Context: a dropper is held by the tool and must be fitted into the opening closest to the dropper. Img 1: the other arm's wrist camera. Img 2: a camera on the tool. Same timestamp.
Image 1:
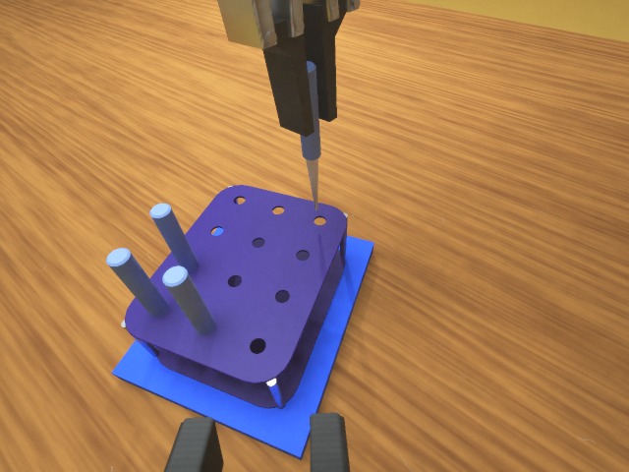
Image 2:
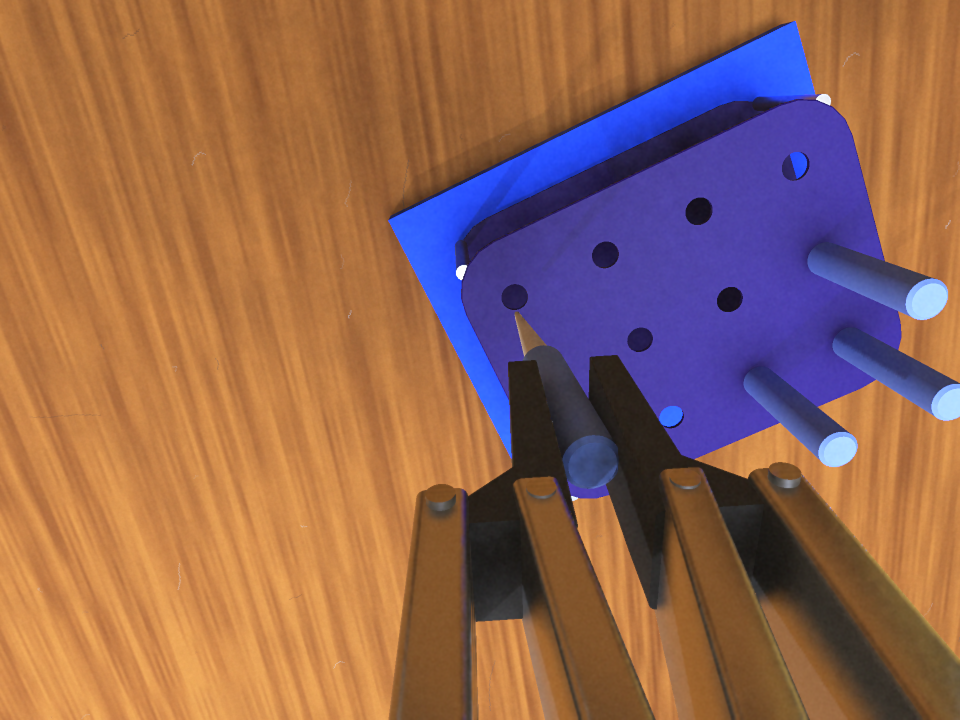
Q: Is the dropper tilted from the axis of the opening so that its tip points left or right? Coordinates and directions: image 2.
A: left

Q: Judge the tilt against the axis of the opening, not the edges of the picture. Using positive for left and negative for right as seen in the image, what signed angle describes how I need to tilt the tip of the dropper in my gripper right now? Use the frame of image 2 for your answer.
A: -2°

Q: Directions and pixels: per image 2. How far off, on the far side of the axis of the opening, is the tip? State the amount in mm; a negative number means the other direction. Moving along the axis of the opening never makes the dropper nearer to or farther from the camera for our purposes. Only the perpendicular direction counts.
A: 2.9

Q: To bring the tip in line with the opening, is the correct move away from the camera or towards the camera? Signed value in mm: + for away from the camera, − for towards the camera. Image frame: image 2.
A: -2.9

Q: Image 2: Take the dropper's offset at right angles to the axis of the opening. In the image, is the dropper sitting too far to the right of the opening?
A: No

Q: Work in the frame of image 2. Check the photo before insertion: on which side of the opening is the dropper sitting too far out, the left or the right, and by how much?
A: The left, 1.2 mm
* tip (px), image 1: (316, 209)
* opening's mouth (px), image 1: (319, 220)
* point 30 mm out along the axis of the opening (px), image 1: (318, 189)
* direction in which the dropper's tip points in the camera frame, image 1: [0.06, 0.62, 0.79]
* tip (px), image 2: (516, 313)
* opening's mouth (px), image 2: (514, 297)
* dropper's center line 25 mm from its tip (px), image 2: (528, 337)
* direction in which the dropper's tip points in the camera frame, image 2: [-0.09, -0.33, 0.94]
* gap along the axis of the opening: 8.7 mm
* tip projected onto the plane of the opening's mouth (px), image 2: (514, 306)
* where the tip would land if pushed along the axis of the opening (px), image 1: (316, 218)
